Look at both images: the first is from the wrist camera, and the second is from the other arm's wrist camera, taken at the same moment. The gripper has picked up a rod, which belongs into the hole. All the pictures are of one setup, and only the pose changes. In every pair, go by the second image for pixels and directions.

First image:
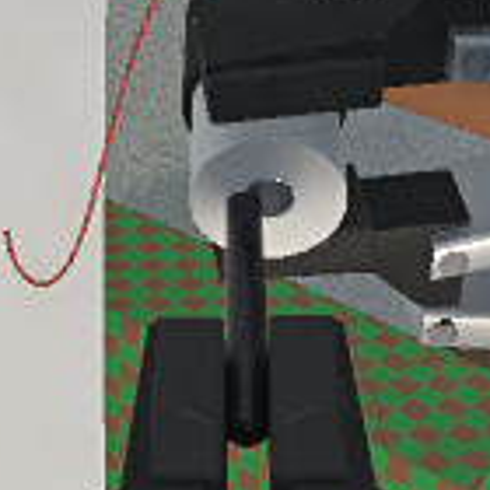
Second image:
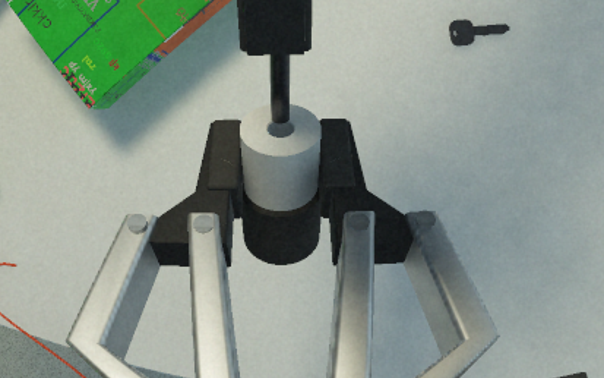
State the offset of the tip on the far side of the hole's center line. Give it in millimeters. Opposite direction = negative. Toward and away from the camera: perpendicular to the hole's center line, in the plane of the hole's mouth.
+3

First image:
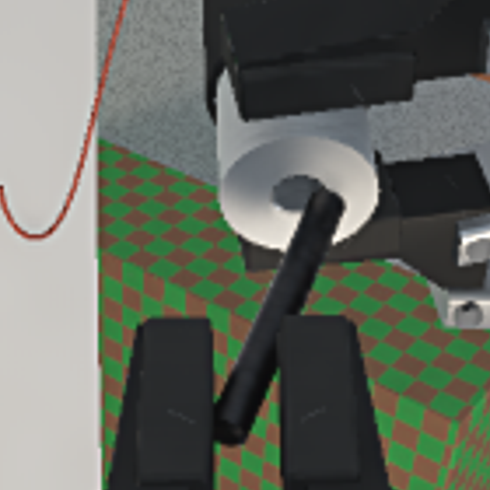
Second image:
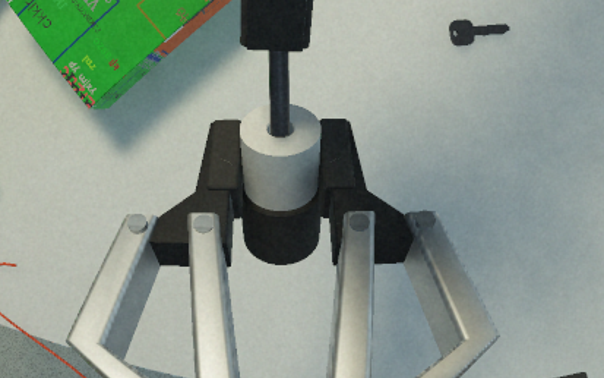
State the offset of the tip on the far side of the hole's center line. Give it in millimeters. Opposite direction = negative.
-4

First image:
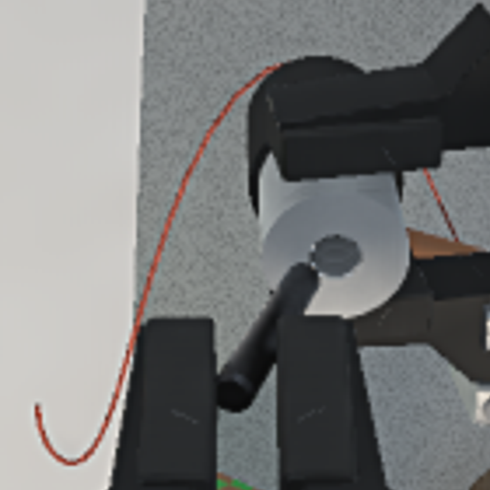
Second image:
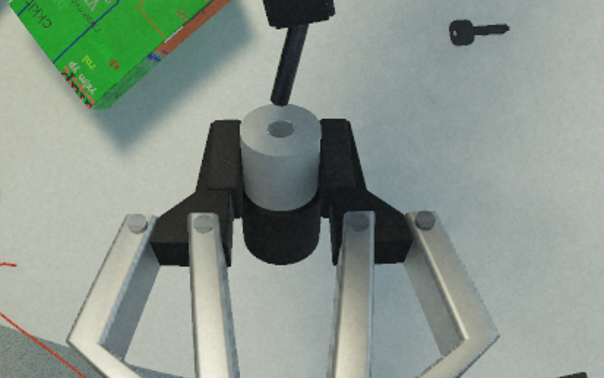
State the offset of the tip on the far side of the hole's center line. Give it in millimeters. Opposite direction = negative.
+4

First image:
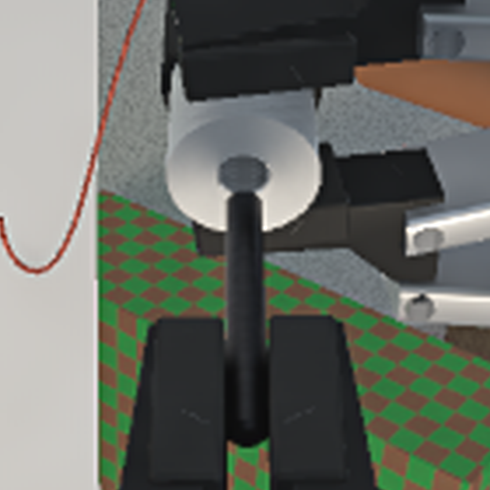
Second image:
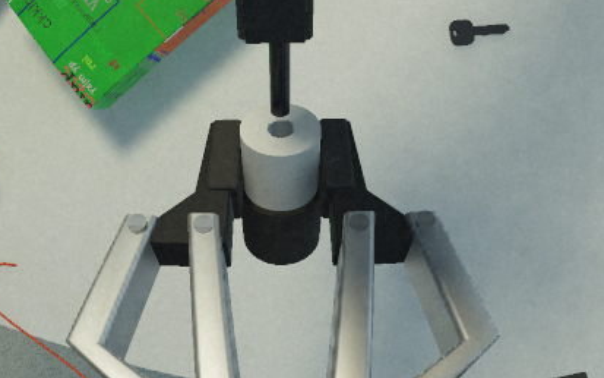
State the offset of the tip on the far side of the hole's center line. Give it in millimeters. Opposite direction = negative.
0

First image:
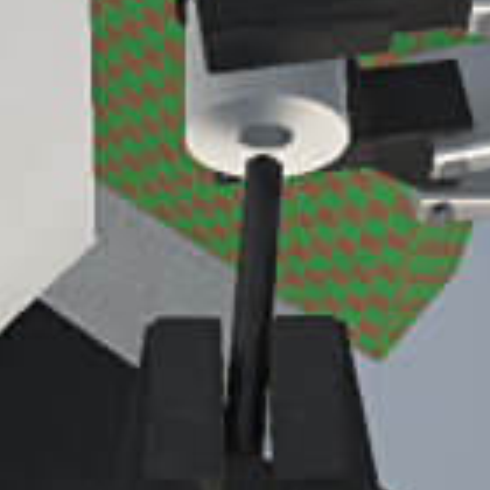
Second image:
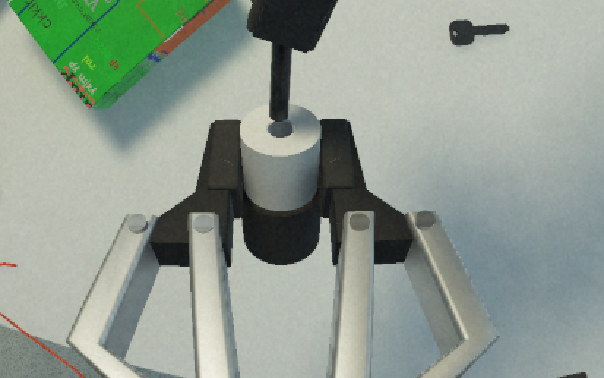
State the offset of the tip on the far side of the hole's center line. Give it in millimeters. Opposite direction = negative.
0
